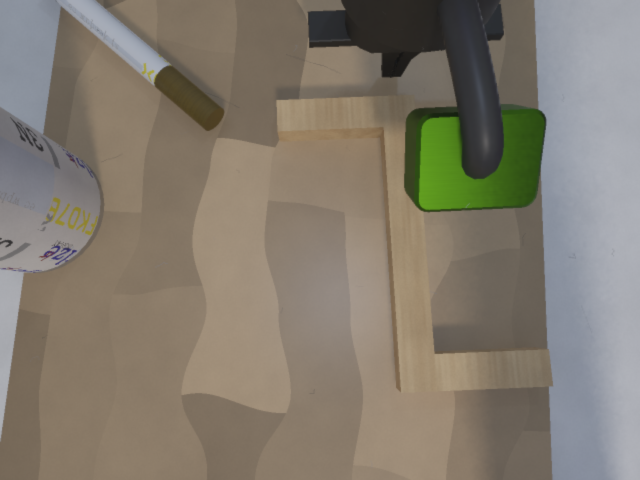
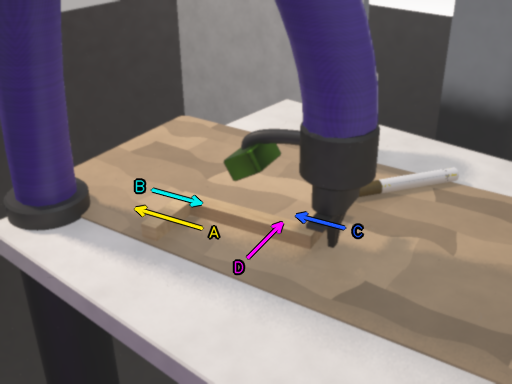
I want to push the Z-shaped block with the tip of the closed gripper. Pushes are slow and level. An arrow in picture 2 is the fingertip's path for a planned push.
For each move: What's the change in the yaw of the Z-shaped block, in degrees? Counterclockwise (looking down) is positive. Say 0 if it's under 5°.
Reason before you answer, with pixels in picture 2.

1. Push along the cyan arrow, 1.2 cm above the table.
Center of mass: (243, 218)
Path: (153, 190) to (200, 203)
Looking along the push, its line passes 0.1 cm left of the center of mass.
That leaves almost no lever to turn it.
Answer: 0
